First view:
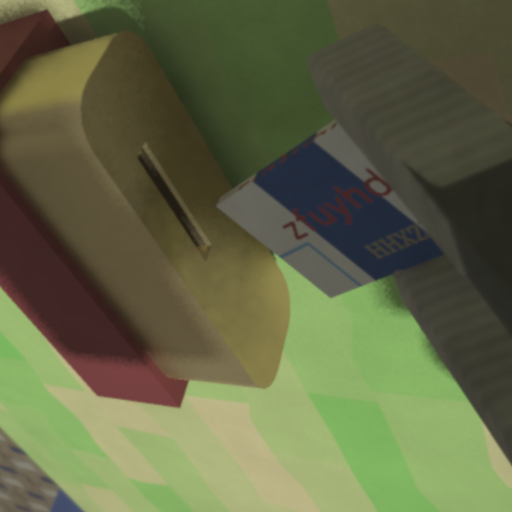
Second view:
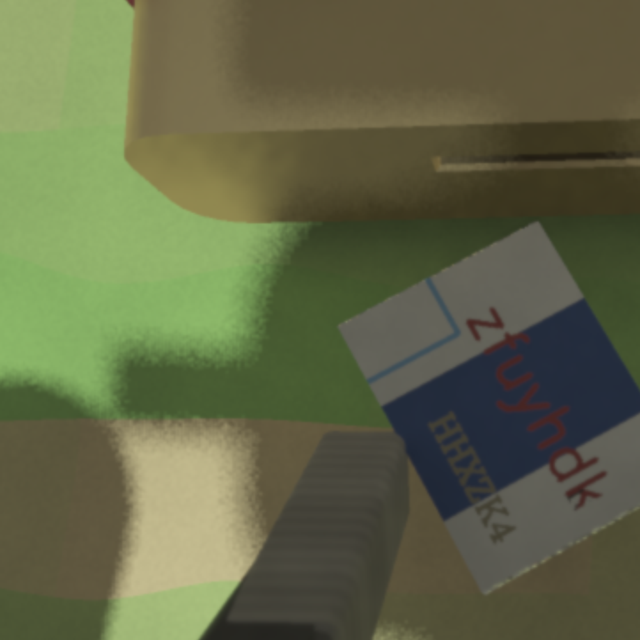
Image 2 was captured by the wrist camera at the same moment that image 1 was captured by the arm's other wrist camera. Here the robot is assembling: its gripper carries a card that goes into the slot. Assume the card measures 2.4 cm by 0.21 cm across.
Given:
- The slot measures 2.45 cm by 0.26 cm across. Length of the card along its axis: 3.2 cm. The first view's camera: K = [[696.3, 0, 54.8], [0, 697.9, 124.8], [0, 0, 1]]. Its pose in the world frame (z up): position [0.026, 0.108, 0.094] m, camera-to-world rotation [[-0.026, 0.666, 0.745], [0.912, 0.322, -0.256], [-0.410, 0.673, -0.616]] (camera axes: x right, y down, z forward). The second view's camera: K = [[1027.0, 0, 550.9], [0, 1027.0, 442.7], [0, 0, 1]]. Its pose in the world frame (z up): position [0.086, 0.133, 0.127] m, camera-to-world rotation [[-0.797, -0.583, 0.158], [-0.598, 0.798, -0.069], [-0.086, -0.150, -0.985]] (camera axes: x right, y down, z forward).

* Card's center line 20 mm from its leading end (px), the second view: [530, 434]
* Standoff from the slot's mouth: 12.5 mm
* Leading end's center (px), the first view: [274, 247]
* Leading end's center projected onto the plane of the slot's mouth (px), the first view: [206, 249]
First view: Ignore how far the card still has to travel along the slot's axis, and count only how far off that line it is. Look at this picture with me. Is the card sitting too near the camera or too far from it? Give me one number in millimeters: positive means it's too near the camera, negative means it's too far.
-8.8 mm
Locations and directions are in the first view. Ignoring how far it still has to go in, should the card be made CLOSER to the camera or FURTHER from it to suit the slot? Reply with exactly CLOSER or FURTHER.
CLOSER
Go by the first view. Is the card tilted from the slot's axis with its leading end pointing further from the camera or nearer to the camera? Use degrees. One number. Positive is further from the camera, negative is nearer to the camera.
24
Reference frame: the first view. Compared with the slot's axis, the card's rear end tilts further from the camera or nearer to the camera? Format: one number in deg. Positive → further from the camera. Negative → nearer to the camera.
-24
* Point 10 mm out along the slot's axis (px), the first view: [231, 200]
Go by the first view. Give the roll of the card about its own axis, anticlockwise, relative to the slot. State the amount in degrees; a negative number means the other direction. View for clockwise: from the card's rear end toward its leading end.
-5
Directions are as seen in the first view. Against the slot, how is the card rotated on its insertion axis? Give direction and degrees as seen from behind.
Clockwise 5°
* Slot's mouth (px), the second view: [550, 161]
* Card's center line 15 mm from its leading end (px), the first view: [338, 214]
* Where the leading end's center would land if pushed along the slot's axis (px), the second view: [442, 164]
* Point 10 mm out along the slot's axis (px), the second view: [550, 250]
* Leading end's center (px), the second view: [439, 275]
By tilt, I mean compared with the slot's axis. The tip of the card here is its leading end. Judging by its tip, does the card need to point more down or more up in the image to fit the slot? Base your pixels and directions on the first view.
up
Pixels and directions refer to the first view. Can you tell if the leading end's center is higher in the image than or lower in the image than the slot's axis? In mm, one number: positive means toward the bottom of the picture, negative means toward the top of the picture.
7.9
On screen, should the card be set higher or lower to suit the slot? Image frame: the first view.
higher
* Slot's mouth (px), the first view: [176, 204]
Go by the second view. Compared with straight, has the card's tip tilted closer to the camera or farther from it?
Farther from the camera.
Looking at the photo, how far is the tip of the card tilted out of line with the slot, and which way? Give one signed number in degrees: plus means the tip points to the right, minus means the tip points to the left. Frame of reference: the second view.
-29°
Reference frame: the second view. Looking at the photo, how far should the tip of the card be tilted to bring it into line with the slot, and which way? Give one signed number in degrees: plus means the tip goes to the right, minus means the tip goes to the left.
29°
